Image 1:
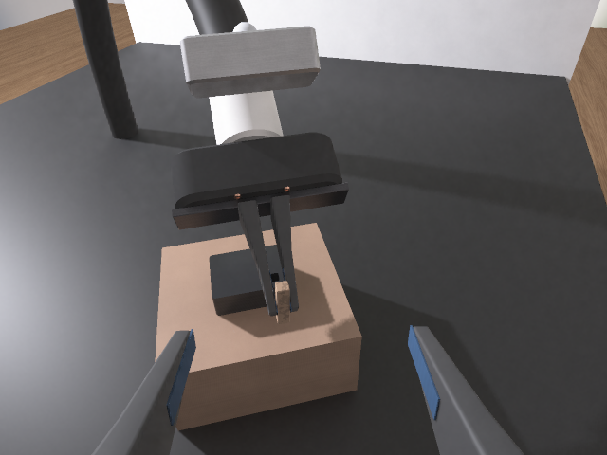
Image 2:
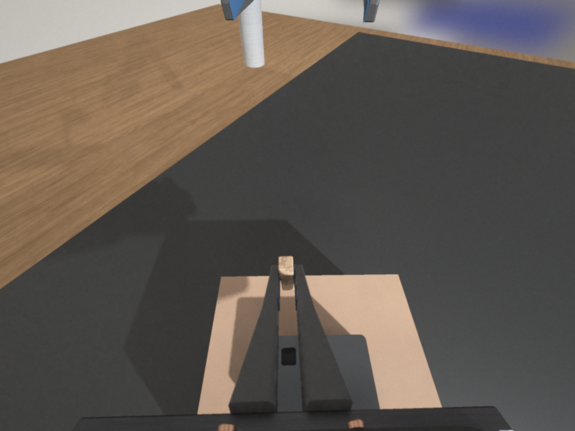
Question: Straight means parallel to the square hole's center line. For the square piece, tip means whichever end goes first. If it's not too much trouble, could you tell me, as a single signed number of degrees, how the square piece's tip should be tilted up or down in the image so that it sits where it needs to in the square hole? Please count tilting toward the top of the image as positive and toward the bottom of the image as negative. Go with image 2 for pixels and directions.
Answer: +3°
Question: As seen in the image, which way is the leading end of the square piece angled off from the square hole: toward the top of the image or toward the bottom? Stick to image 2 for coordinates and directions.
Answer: bottom
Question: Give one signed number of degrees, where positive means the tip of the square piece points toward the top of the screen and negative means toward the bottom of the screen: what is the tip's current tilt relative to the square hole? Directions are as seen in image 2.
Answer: -3
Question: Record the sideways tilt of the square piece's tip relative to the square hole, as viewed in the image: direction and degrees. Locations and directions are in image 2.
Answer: Right, 3°
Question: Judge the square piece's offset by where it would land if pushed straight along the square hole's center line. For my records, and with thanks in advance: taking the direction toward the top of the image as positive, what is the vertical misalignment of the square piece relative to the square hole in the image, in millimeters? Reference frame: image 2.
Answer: +40.5 mm
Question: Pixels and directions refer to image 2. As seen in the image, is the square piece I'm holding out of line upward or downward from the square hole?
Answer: upward
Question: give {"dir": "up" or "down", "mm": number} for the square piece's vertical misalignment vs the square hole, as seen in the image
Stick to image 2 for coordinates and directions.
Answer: {"dir": "up", "mm": 40.5}
